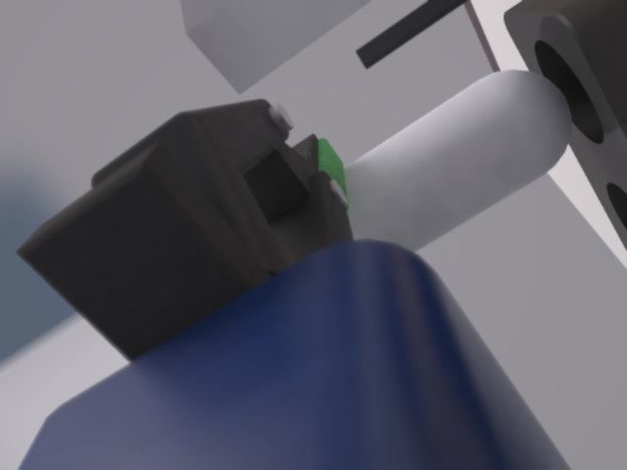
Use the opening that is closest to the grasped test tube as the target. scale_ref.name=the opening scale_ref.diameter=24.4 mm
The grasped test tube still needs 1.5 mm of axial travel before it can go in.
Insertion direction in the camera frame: [0.83, -0.51, -0.24]
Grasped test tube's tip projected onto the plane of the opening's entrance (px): [567, 92]
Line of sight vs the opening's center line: 77°

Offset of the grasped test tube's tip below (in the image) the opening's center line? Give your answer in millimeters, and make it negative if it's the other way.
-0.1
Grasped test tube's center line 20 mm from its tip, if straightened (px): [472, 150]
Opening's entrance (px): [567, 92]
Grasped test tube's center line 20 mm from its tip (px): [473, 151]
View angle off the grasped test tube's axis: 77°
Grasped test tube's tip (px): [560, 96]

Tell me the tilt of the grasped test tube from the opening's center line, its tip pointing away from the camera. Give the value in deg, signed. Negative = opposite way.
1
